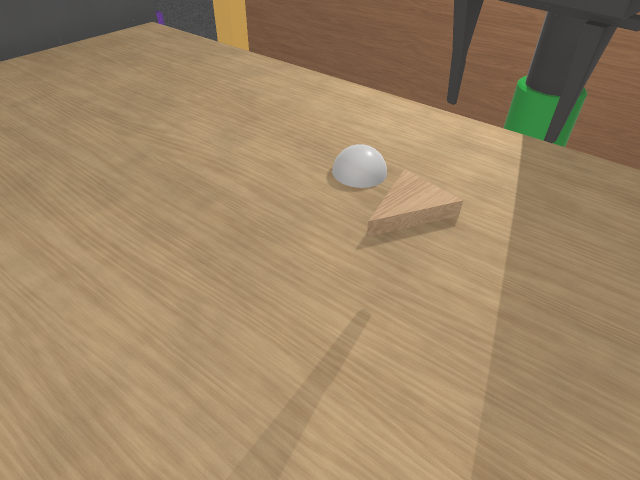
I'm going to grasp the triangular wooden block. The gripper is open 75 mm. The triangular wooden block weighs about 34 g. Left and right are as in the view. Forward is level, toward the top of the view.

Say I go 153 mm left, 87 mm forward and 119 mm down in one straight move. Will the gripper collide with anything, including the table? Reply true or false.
true
